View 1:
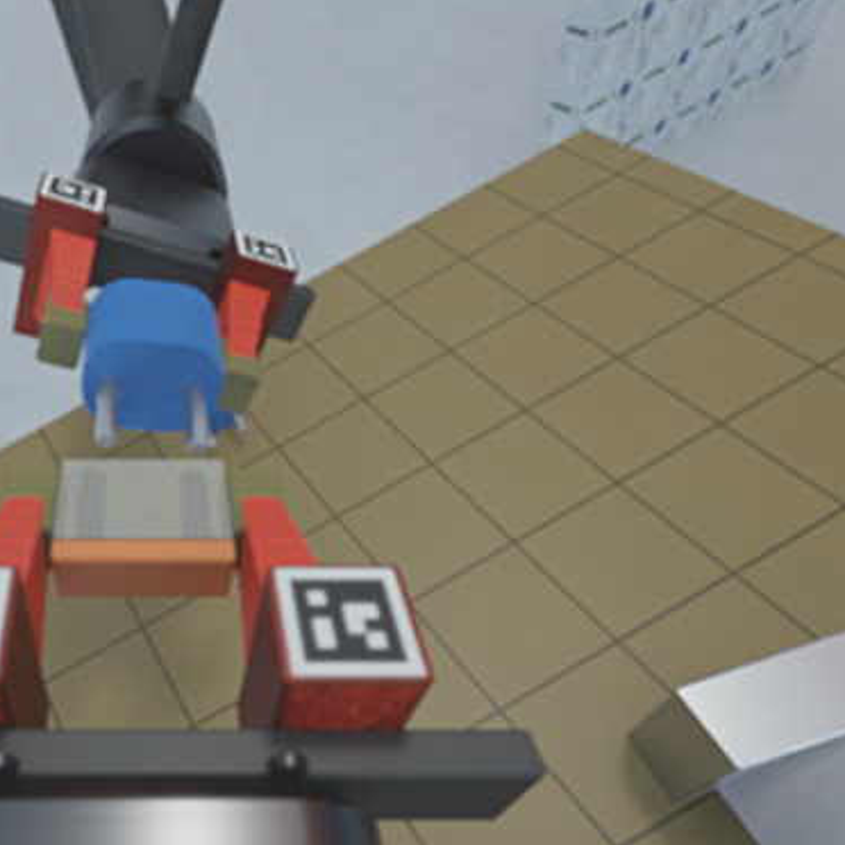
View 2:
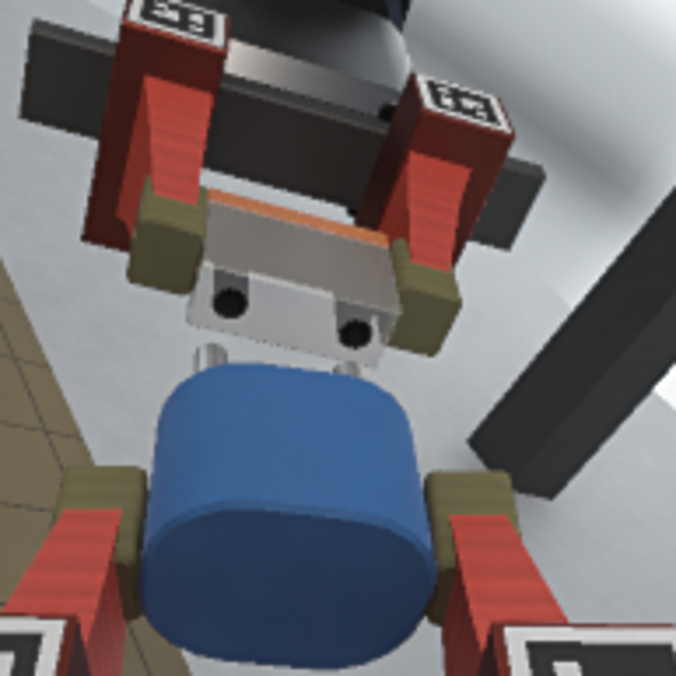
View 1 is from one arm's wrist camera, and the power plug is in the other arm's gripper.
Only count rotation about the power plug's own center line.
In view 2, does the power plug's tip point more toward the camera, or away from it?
away
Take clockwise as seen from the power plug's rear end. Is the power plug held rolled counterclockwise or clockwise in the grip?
clockwise
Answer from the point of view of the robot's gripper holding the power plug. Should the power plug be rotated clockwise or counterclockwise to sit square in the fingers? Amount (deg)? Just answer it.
counterclockwise, 9°
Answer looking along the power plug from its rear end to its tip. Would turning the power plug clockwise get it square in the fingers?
no
